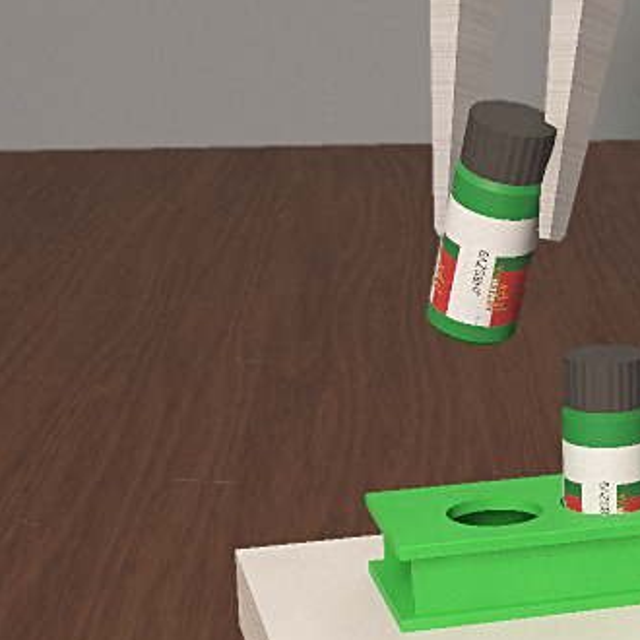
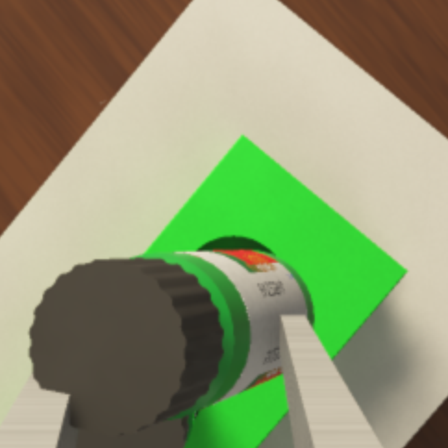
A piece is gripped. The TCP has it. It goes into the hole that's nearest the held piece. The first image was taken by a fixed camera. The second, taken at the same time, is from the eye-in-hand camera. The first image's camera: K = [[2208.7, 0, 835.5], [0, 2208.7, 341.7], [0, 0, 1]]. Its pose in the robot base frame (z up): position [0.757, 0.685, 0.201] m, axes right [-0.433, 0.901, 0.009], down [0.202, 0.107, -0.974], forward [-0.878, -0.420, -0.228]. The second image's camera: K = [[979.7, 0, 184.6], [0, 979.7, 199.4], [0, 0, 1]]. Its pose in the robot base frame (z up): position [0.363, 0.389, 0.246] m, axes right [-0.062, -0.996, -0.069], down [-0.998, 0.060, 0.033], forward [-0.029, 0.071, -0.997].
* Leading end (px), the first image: x=470, y=327
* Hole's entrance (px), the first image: x=494, y=511
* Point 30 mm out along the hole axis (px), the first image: x=491, y=389
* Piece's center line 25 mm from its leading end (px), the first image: x=490, y=232
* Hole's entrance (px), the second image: x=233, y=289
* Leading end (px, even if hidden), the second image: x=255, y=314
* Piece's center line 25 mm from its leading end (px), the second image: x=198, y=327
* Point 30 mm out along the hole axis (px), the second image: x=230, y=310
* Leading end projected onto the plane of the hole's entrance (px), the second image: x=254, y=282
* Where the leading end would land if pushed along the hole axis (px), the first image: x=476, y=510
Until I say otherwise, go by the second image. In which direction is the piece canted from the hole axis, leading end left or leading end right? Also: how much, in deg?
19 degrees right
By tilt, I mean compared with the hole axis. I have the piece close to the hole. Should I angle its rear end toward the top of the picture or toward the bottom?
Bottom
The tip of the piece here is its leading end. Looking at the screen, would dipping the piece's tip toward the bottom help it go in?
No
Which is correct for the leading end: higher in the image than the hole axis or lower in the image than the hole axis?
Higher
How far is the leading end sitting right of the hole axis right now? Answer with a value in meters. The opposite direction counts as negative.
0.0044
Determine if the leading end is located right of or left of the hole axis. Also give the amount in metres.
0.0044 m right
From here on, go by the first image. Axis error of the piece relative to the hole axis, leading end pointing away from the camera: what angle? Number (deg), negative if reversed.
15
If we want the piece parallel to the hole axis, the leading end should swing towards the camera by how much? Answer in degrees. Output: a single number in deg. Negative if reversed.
15
